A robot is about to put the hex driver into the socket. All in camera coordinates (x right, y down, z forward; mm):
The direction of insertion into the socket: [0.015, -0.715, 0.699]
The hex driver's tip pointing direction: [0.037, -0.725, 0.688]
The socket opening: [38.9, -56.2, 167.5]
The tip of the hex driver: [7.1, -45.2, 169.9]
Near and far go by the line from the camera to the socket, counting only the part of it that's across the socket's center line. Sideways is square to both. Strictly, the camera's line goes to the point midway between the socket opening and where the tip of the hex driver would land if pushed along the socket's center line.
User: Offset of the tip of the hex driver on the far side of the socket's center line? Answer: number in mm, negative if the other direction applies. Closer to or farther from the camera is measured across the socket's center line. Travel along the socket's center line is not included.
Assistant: 1.7
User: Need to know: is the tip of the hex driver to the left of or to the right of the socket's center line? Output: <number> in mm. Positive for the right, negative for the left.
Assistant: -33.0
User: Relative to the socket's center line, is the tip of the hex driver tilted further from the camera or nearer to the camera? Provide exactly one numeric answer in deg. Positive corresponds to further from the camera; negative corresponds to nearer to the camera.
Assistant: -1
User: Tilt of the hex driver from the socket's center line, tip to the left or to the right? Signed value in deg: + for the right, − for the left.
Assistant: 1
